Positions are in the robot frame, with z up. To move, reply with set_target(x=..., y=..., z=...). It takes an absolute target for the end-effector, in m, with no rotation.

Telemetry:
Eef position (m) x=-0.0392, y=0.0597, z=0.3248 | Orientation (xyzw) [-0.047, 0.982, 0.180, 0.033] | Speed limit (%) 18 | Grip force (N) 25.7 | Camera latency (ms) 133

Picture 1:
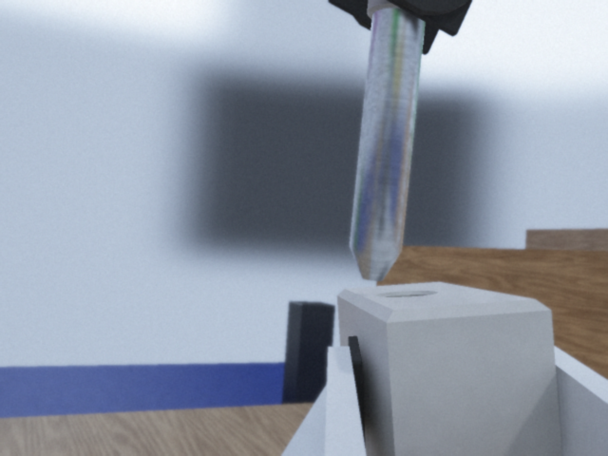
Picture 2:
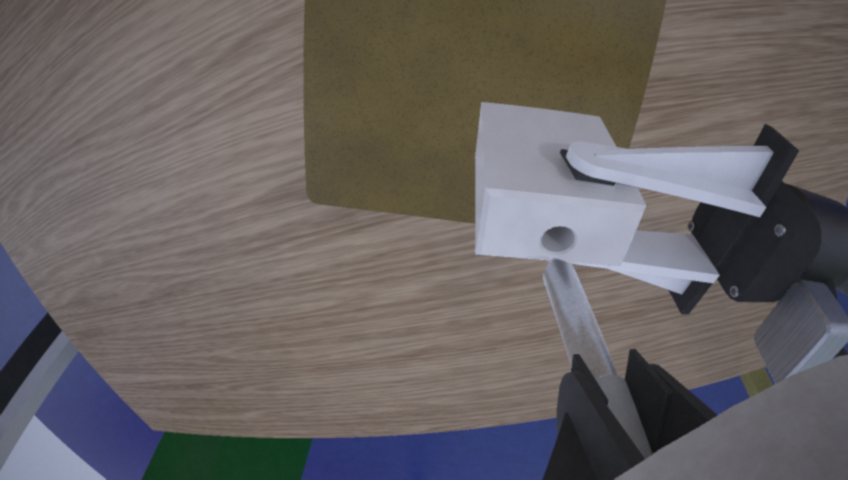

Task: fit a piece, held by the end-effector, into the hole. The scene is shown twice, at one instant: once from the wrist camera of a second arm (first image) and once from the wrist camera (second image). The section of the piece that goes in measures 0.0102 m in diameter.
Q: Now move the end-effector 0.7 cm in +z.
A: set_target(x=-0.0392, y=0.0597, z=0.3318)

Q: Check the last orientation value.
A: [-0.047, 0.982, 0.180, 0.033]
